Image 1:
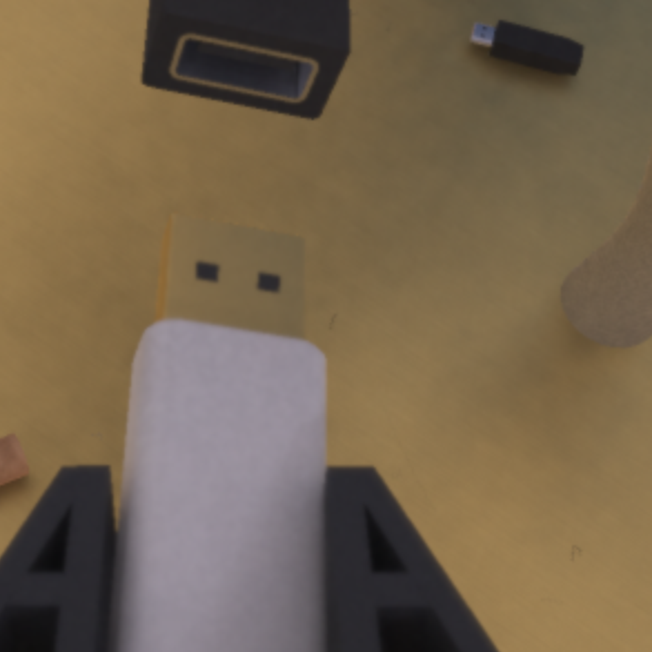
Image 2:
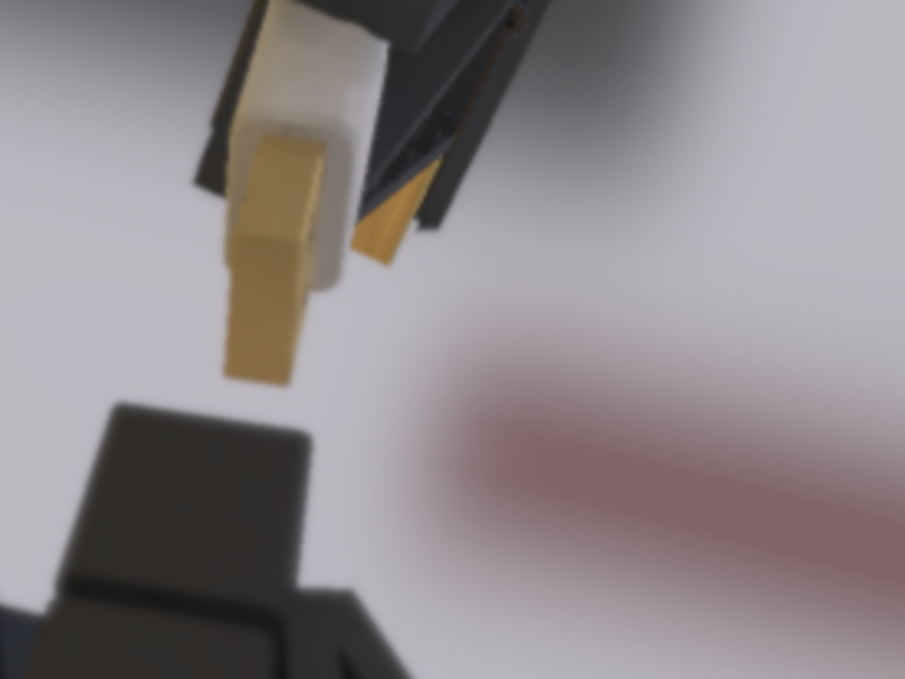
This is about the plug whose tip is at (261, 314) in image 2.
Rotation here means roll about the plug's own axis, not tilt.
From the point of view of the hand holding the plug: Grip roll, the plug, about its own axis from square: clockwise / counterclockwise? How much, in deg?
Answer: clockwise, 14 deg
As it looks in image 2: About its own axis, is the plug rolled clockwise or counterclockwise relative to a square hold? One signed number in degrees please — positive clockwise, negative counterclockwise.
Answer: -14
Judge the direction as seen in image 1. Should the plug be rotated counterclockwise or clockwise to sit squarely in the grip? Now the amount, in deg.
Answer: counterclockwise, 14 deg
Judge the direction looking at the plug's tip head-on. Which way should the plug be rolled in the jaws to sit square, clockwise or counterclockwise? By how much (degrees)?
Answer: clockwise, 14 deg
